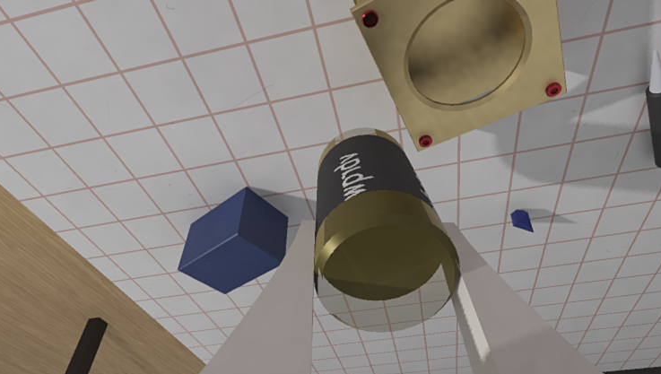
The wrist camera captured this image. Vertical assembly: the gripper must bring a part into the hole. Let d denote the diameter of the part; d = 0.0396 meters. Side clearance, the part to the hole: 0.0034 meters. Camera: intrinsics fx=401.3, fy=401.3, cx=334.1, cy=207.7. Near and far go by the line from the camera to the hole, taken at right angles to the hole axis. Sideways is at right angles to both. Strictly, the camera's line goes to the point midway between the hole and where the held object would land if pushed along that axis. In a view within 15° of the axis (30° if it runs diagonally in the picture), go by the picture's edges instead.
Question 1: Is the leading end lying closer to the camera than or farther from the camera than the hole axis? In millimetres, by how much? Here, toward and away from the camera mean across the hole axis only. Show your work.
Leading end at [362, 170], hole at [466, 57]
Gap along the axis ≈ 19.9 mm
Pushed straight in, it lands at [359, 142]
Its miss has a component of 48.4 px farther from the camera
Scale that way ≈ 1.92 px/mm
Offset = 48.4 / 1.92 = 25.2 mm
Answer: farther, 25.2 mm

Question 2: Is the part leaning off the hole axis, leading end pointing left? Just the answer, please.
yes

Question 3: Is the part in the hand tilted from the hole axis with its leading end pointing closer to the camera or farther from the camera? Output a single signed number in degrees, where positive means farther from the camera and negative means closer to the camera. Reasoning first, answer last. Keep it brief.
If it were straight, the part would be seen about 42° from end-on
It's seen about 23° from end-on
Its tail end leans 42 - 23 = 19° closer to the camera, so its leading end points farther from the camera
Answer: +19

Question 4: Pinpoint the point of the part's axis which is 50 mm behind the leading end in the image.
[375, 226]

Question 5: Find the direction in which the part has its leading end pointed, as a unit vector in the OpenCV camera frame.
[-0.02, -0.46, 0.89]
